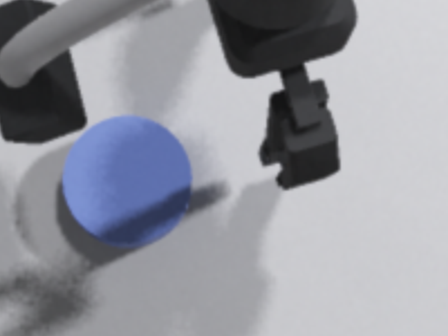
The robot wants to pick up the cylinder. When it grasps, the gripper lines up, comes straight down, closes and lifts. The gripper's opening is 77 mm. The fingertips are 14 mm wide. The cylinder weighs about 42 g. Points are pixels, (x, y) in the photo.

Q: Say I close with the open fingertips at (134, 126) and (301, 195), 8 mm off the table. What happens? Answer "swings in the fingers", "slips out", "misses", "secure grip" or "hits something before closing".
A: hits something before closing
